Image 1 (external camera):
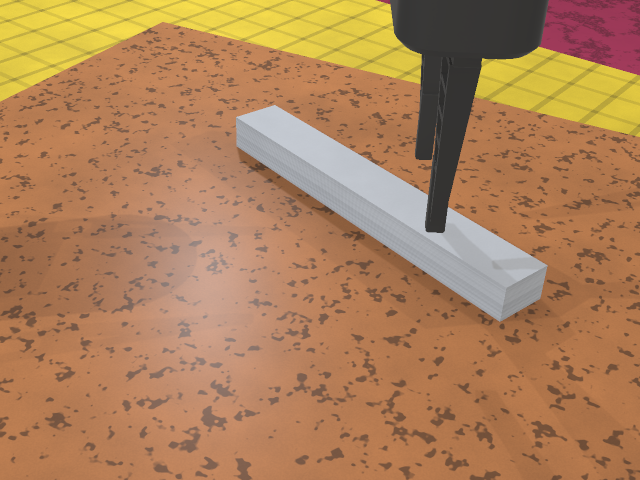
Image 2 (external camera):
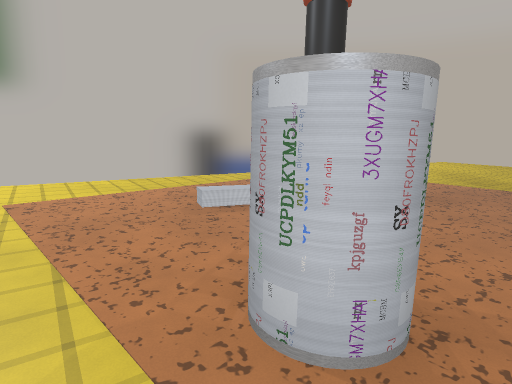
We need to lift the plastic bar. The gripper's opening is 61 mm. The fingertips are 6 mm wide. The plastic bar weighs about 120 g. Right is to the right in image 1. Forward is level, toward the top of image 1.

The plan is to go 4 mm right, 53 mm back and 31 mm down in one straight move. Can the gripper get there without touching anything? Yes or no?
No
